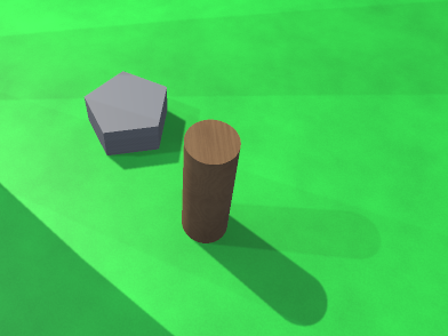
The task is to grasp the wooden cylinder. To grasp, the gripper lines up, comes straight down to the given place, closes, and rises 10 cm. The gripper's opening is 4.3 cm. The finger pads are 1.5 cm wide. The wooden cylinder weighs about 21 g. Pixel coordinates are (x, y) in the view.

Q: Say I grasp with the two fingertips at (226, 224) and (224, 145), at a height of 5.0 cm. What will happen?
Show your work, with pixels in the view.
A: Way in: clear.
The fingers overlap it by 2.3 cm from their tips.
Width at the pads: 2.5 cm
Once gripped, the pads press on it head-on.
Weight: about 21 g
Center of mass: (207, 185), 0.7 cm horizontally from the middle of where it's gripped
The pads can hold that.
Answer: It's held firmly, and lifts cleanly.
